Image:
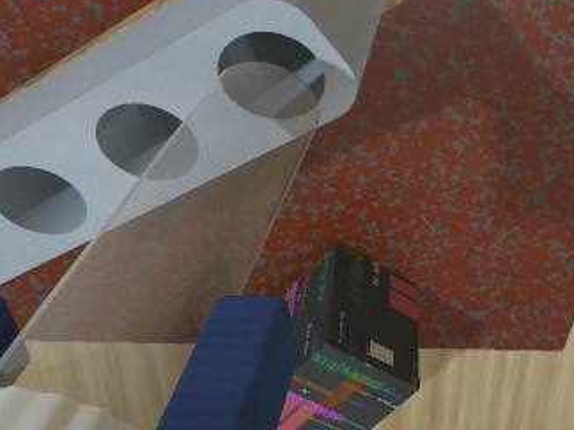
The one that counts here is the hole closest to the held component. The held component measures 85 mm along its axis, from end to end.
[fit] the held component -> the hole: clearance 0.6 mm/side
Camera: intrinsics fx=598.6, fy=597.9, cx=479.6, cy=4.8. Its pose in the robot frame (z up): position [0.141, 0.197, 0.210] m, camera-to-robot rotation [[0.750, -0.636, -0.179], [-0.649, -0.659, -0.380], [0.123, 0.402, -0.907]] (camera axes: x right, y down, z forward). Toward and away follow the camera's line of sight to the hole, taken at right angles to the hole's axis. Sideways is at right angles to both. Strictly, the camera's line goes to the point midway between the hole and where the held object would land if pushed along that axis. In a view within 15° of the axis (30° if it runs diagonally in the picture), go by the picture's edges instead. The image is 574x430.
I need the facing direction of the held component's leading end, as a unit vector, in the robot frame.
[0.18, -0.06, -0.98]
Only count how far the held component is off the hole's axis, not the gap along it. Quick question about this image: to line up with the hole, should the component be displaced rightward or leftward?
It should be displaced leftward.
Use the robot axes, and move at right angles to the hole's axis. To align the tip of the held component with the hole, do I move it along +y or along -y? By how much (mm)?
+y, 1.5 mm
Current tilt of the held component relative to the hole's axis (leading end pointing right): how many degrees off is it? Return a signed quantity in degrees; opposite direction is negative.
3
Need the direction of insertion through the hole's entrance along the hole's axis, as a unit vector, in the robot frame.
[0.14, -0.03, -0.99]
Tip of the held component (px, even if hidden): (267, 104)
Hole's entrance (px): (271, 77)
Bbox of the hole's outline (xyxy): [217, 31, 325, 119]
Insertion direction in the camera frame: [0.00, -0.47, 0.88]
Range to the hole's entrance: 15.6 cm
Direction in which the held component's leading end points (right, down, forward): [0.06, -0.47, 0.88]
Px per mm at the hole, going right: 4.2
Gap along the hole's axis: 10.8 mm
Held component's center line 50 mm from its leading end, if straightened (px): (165, 303)
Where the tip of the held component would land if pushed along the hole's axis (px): (280, 77)
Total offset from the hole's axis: 2.2 mm
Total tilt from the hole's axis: 3°
